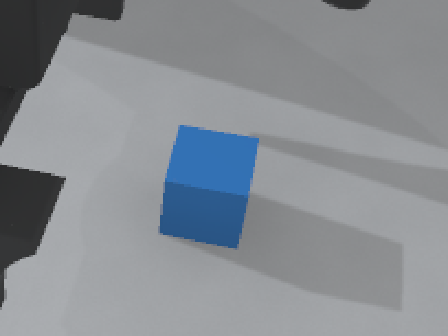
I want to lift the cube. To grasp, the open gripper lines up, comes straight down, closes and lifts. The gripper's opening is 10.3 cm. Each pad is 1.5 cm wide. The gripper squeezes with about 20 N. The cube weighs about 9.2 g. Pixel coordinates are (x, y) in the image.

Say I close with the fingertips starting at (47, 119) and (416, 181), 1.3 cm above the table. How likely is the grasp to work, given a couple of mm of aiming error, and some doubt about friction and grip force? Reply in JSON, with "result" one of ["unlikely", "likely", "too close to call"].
{"result": "likely"}
